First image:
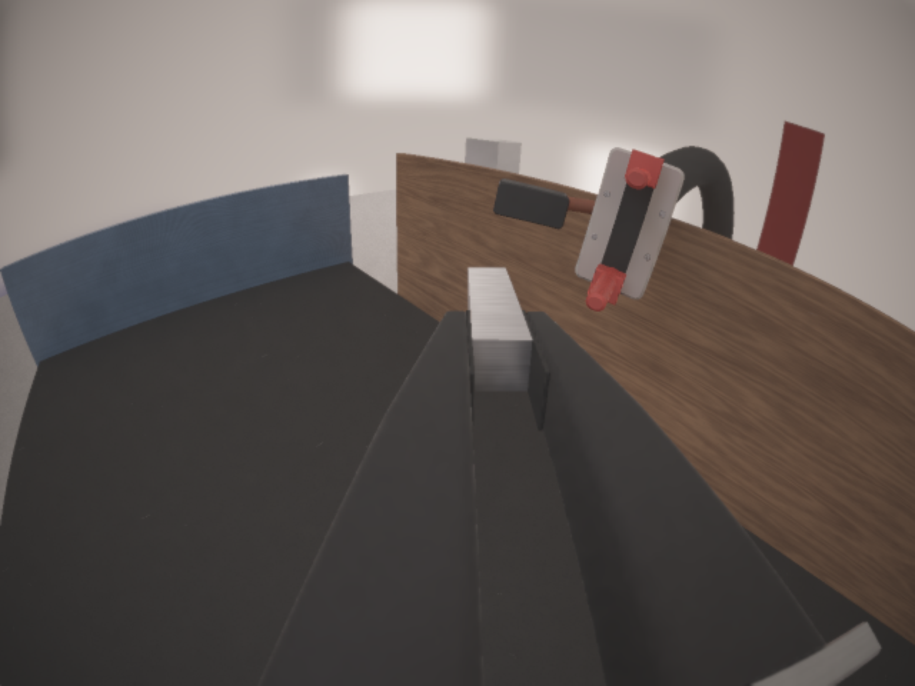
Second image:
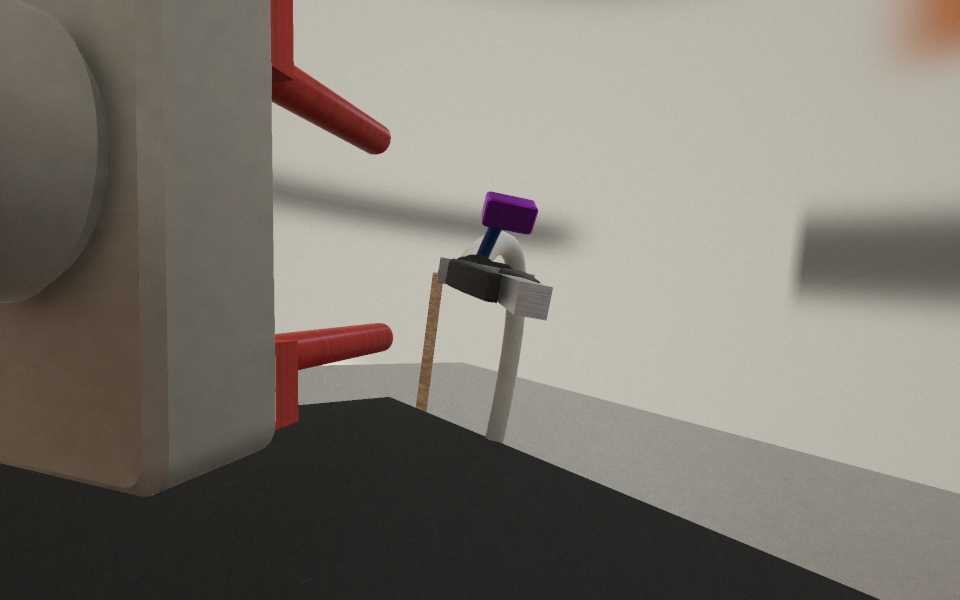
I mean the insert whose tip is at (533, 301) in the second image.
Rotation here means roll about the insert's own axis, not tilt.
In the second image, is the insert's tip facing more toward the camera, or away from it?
toward
